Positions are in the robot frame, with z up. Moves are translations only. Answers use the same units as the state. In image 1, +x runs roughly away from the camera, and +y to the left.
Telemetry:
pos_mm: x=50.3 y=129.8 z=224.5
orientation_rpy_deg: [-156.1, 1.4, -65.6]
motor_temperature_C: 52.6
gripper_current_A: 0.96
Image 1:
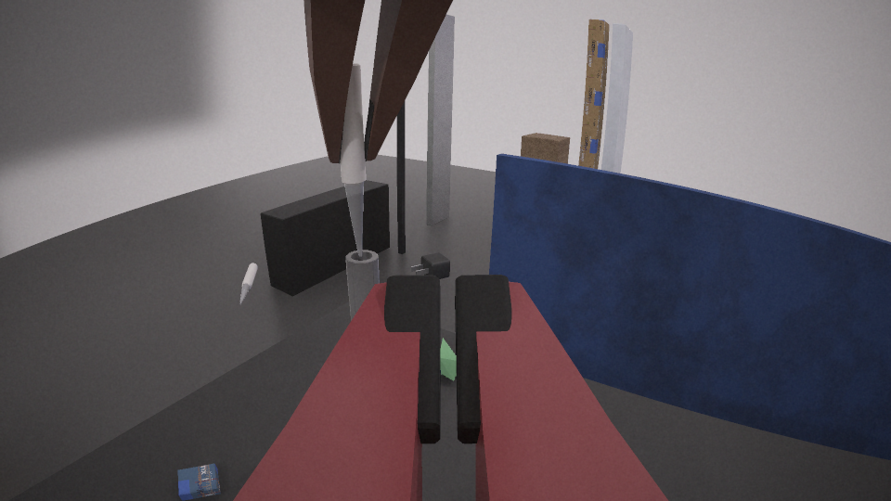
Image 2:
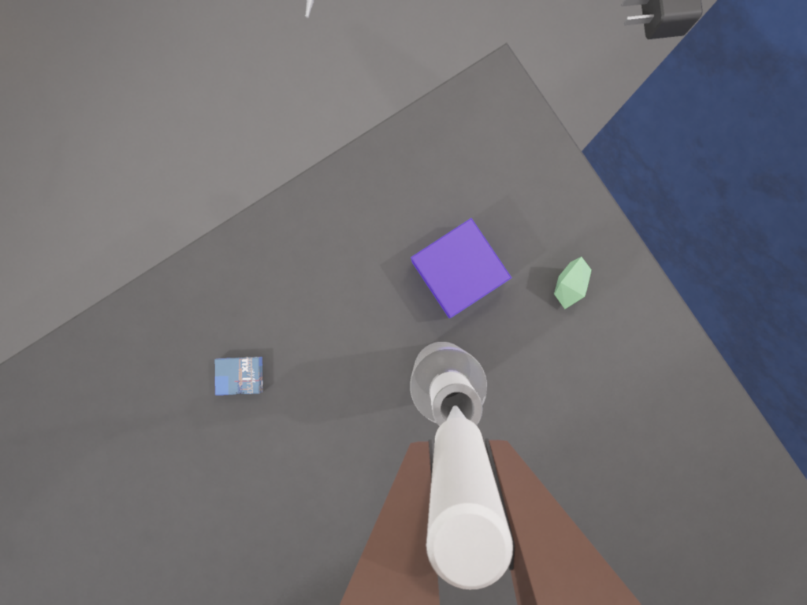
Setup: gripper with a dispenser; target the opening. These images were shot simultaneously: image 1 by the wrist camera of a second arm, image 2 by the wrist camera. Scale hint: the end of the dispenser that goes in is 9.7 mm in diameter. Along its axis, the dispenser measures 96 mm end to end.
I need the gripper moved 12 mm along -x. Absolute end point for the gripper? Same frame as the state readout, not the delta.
x=38.3 y=129.8 z=224.5
